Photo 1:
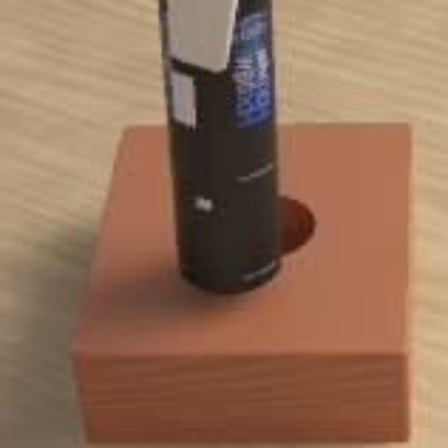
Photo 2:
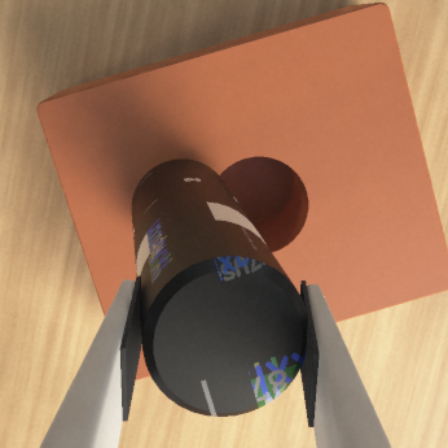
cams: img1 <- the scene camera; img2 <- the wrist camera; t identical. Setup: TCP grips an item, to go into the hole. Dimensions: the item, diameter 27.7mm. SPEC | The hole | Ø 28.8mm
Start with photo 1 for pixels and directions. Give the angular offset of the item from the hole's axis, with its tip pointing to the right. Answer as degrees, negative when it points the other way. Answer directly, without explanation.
-2
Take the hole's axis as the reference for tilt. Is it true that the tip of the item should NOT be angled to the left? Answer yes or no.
yes
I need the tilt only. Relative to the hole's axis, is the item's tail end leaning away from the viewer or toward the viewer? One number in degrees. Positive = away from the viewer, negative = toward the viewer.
5
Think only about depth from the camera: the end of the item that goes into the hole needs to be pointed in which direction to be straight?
Away from the camera
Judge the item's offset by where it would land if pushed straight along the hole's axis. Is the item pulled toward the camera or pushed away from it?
pulled
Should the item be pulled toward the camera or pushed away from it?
pushed
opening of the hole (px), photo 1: [263, 226]
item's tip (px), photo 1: [230, 267]
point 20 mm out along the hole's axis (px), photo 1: [258, 167]
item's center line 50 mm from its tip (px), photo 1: [221, 103]
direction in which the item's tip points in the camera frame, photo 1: [0.00, 0.85, 0.52]
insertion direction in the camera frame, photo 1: [0.03, 0.80, 0.60]
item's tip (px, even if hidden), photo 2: [180, 206]
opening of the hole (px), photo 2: [258, 206]
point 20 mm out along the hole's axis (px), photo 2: [266, 225]
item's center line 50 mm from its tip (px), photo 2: [201, 265]
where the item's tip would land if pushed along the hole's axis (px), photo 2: [180, 203]
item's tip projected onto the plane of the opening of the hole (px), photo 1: [231, 275]
